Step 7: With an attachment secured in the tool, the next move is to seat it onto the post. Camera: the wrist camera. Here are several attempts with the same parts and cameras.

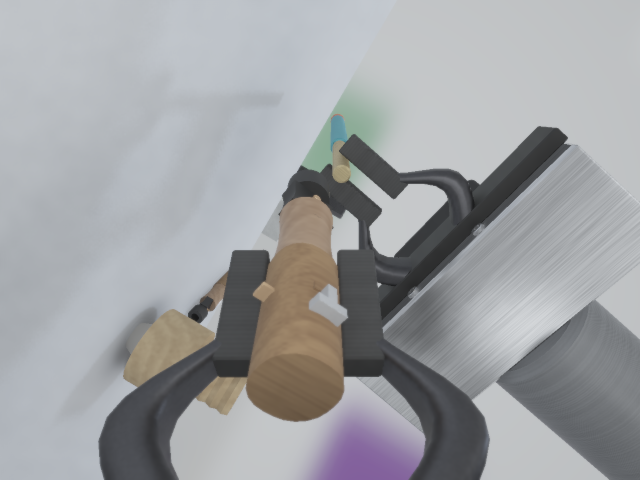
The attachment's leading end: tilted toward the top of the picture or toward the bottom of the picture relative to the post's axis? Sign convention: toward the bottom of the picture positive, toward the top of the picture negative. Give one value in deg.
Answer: -8
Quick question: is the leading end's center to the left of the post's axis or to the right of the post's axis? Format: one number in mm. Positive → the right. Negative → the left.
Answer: -11.2
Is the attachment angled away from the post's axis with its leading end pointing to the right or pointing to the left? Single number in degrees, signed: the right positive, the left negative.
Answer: -1
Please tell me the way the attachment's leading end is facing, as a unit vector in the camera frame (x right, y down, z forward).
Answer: [-0.01, -0.50, 0.87]

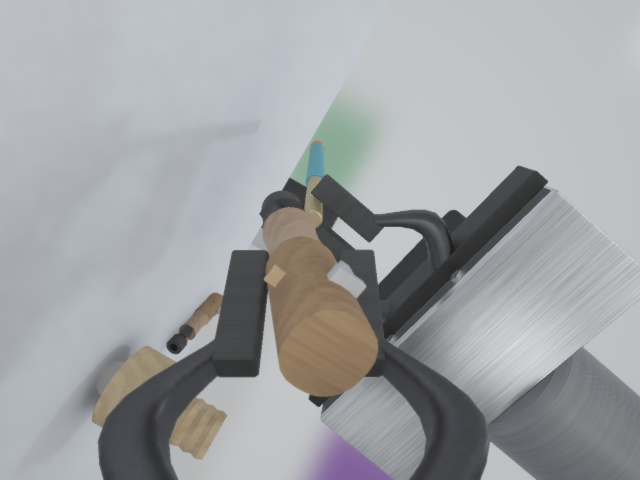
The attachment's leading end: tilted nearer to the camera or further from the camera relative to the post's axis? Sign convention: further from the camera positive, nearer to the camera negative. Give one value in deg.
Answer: +2
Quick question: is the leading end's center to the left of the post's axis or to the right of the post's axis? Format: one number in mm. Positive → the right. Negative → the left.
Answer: -10.7
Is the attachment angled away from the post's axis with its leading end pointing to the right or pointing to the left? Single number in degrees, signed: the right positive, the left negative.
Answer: -10
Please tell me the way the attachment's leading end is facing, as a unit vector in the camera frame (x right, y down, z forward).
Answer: [-0.18, -0.34, 0.92]

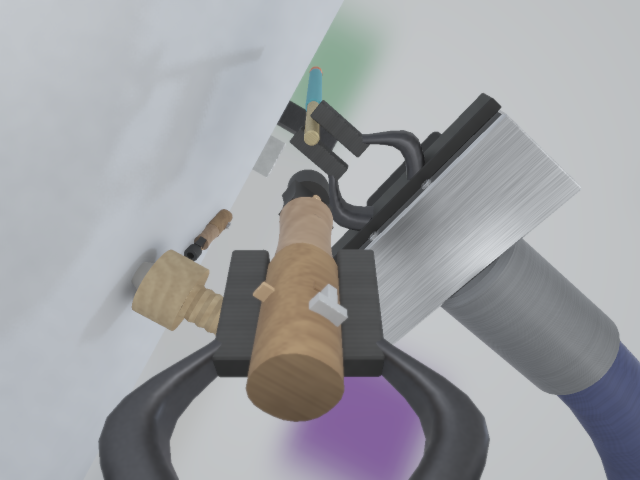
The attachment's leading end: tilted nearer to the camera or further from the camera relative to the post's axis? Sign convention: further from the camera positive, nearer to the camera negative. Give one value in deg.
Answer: 0
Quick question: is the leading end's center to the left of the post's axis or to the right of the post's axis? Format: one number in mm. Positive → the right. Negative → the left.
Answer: 0.0
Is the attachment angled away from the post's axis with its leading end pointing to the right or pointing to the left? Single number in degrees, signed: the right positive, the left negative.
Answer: 0
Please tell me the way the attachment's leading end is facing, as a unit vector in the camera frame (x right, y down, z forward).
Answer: [-0.01, -0.50, 0.87]

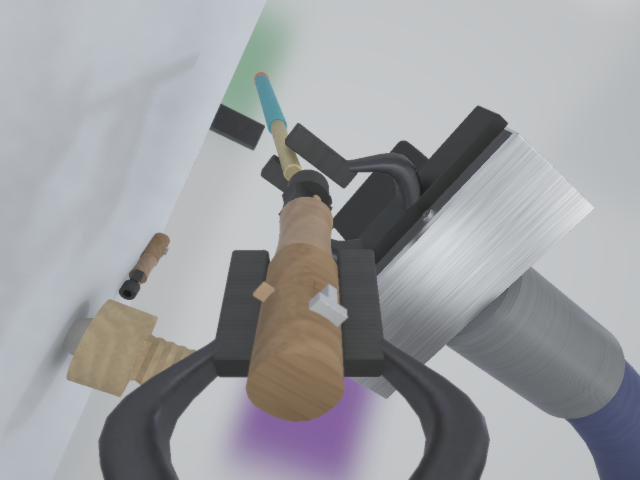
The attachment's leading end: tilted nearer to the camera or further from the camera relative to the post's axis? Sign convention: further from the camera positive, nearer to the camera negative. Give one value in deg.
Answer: +4
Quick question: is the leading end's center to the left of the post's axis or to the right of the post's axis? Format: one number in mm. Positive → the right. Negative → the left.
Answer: +3.0
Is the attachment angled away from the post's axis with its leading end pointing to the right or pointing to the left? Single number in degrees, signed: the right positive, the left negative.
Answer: +10
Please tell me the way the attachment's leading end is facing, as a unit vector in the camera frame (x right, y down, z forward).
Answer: [-0.01, -0.50, 0.87]

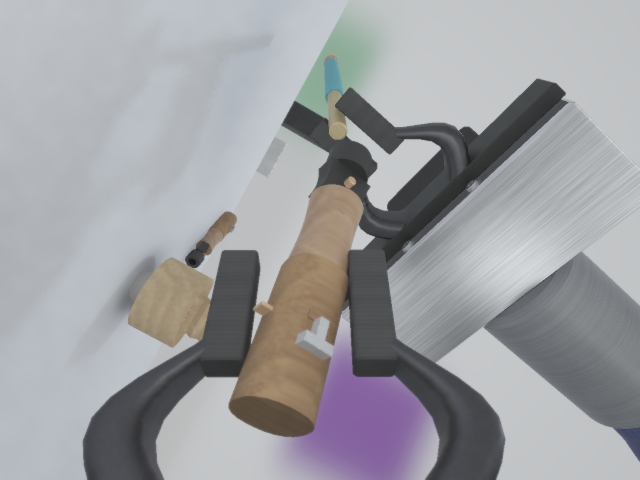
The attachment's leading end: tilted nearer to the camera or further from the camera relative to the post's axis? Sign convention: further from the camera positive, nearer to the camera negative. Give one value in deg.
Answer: -14
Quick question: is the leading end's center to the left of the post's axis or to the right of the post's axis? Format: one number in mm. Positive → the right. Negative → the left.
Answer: +2.9
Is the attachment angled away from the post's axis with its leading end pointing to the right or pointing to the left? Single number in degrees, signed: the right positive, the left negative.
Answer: +15
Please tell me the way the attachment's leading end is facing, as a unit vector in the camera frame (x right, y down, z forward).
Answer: [0.22, -0.70, 0.68]

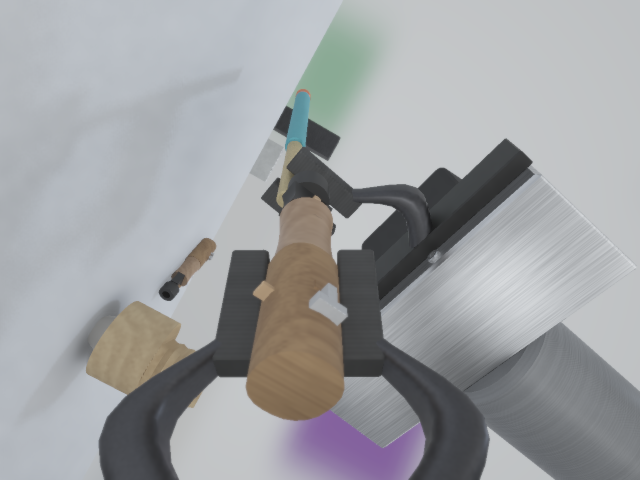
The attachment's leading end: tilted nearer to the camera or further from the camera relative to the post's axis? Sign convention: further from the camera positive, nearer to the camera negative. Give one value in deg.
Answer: 0
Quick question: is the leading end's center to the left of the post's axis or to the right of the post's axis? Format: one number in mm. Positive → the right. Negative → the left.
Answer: +6.7
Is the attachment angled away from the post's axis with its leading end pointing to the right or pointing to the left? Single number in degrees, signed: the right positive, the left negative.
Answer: 0
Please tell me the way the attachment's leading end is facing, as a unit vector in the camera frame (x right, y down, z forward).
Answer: [-0.01, -0.49, 0.87]

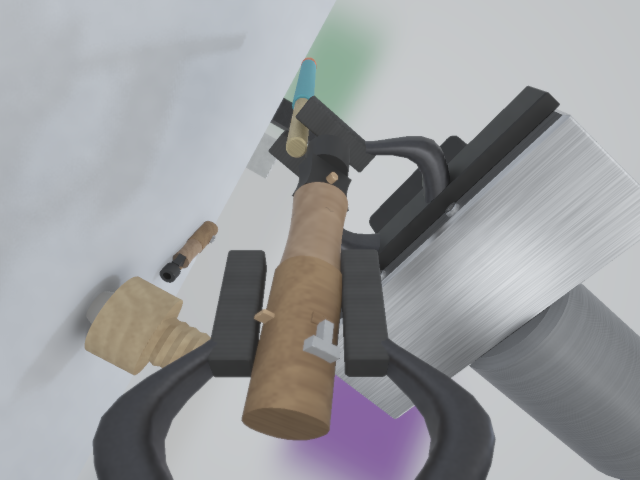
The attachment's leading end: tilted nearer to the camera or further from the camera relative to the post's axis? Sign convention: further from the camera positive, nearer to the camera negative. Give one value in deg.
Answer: -18
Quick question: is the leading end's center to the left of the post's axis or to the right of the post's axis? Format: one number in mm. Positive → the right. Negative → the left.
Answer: +9.9
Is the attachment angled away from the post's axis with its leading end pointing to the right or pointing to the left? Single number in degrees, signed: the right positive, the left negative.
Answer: +5
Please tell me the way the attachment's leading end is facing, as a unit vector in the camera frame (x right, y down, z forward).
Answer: [0.10, -0.74, 0.67]

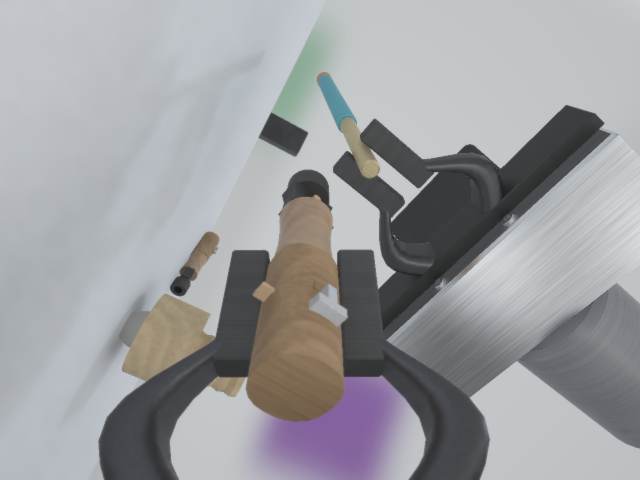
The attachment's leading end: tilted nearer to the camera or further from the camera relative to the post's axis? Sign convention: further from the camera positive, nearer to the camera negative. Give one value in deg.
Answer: +2
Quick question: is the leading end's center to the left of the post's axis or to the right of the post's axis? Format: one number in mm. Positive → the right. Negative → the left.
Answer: -21.3
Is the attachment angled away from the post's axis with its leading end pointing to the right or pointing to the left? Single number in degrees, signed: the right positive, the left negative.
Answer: +5
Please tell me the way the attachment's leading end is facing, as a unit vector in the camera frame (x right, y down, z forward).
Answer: [-0.01, -0.50, 0.87]
